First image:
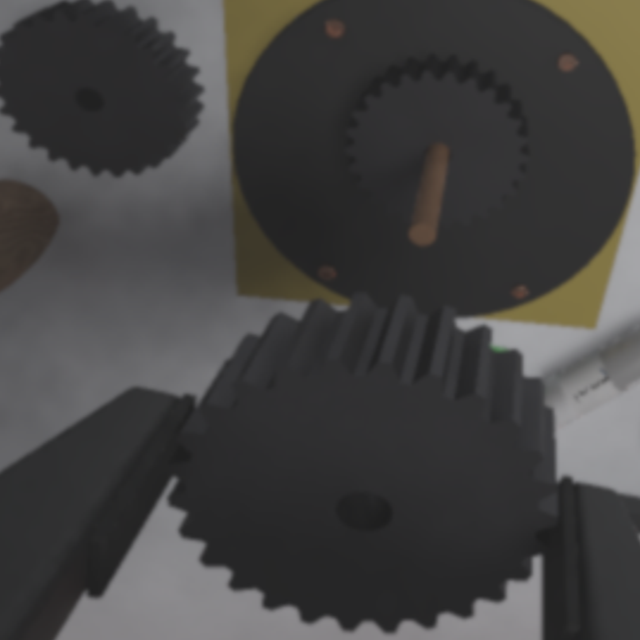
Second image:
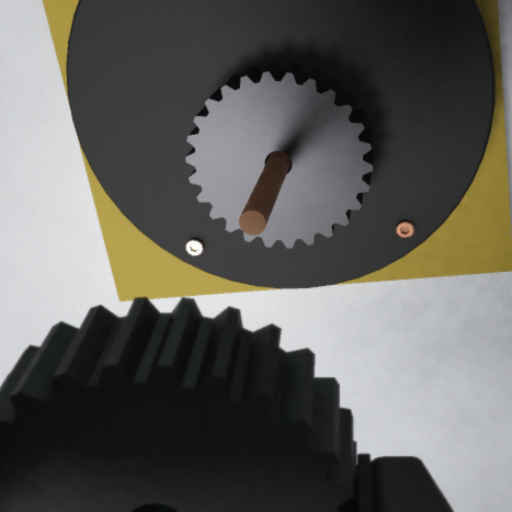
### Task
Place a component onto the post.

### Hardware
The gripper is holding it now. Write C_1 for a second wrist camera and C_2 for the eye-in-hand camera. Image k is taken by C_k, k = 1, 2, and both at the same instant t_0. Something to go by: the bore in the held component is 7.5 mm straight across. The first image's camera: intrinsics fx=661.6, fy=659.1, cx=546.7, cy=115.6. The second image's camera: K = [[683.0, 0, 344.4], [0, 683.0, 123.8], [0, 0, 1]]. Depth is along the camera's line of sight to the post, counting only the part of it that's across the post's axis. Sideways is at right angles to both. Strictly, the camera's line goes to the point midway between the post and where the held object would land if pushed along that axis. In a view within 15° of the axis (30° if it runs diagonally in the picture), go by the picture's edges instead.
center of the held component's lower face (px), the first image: [385, 433]
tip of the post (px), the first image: [422, 234]
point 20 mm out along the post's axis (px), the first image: [410, 295]
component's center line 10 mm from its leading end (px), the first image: [369, 493]
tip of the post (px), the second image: [252, 222]
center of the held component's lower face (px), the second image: [178, 444]
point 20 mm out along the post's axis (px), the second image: [232, 268]
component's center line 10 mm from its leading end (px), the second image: [161, 506]
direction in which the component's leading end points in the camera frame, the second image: [0.00, -0.38, 0.93]
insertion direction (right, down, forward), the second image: [0.07, -0.30, 0.95]
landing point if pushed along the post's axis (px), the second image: [254, 252]
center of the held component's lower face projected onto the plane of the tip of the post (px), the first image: [428, 209]
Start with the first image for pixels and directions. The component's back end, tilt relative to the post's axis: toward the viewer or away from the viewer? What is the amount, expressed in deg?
5° toward
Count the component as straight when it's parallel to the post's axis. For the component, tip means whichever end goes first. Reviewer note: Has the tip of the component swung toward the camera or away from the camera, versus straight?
The tip has swung 5° away from the camera.
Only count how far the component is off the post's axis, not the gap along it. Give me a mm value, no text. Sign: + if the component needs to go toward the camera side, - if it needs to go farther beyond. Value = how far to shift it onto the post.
-7.2
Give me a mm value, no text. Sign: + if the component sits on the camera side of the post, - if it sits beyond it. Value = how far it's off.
7.2
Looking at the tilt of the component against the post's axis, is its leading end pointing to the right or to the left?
right
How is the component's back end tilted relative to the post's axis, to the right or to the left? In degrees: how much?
4° left
